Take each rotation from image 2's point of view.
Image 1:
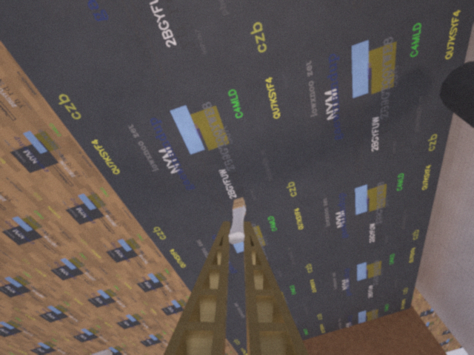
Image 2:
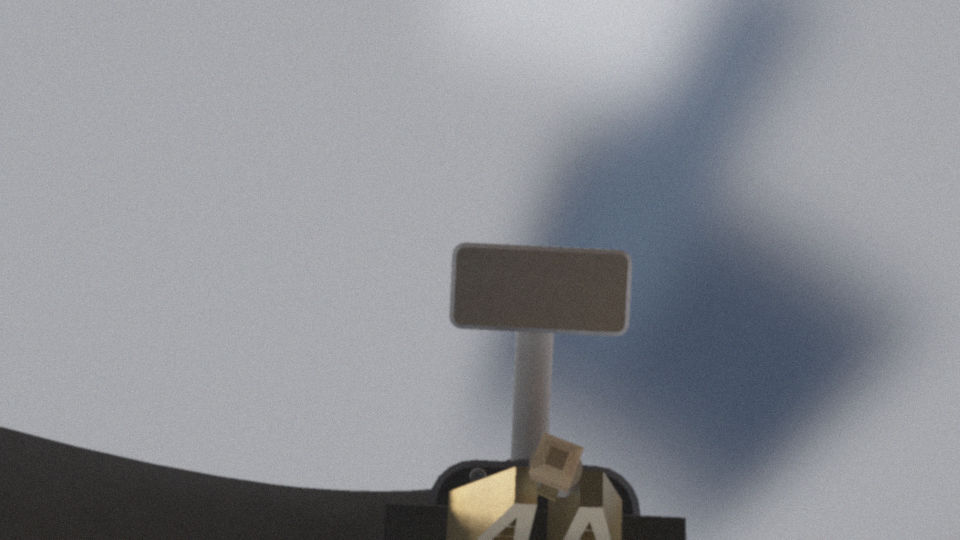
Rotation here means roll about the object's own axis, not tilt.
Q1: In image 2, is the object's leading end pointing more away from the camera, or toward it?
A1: Toward
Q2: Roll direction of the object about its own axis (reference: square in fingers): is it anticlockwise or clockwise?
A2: Clockwise
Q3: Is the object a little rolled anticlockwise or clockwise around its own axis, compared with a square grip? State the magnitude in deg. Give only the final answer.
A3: Clockwise, 19°
